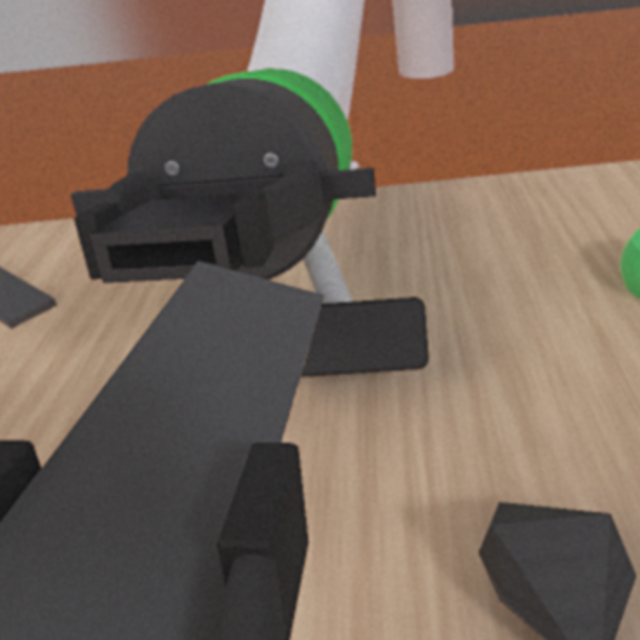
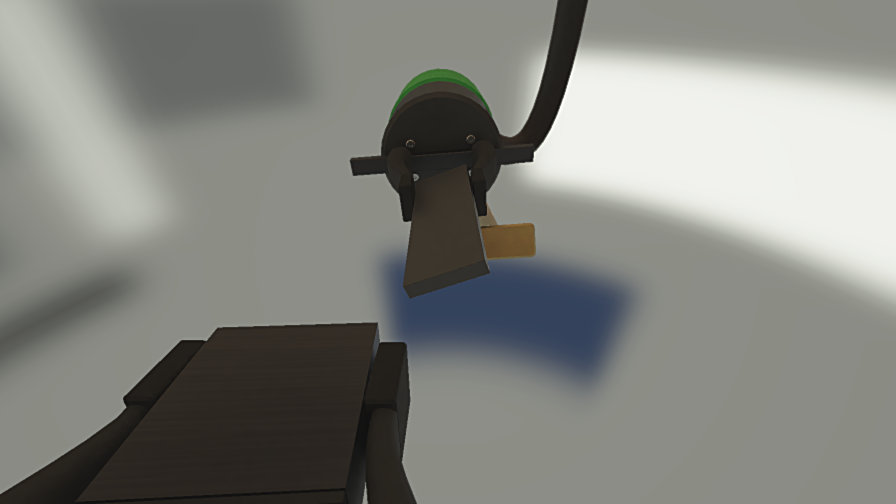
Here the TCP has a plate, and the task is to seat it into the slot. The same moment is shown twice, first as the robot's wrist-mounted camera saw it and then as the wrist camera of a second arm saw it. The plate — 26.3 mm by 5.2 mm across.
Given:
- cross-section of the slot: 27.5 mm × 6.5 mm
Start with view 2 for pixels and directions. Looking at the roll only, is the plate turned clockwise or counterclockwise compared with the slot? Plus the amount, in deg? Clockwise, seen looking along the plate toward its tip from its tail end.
20.7° clockwise
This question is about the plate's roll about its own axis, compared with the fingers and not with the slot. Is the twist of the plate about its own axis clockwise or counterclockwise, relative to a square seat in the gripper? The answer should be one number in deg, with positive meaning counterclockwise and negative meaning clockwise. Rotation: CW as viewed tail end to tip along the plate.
-16.5
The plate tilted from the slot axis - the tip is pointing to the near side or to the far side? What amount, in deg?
5.6° to the far side
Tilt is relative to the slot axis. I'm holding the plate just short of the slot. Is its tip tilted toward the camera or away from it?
Away from the camera.
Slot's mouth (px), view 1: (161, 255)
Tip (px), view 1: (259, 288)
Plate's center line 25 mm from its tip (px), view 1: (227, 352)
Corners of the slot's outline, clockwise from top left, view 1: (106, 246), (211, 240), (216, 264), (112, 270)
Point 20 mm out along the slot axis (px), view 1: (125, 283)
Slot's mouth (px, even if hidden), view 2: (303, 348)
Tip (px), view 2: (446, 280)
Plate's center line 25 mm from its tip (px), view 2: (444, 239)
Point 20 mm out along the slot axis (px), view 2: (325, 299)
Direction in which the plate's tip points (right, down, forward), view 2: [0.02, 0.52, -0.85]
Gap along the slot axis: 29.3 mm
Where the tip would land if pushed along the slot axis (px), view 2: (451, 344)
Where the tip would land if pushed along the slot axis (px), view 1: (290, 246)
